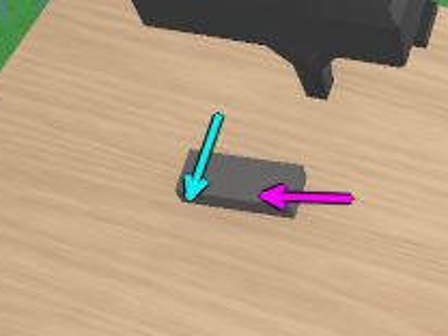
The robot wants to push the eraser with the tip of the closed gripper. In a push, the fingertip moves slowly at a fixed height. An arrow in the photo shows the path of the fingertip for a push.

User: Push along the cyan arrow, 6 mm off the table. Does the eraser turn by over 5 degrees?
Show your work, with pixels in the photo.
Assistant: The push goes from (218, 116) to (190, 196).
In the photo, it goes mostly down.
The center of mass is at (241, 183).
The push's line passes left of the center of mass.
Pushing down, left of the center of mass, turns it counterclockwise.
Answer: Yes
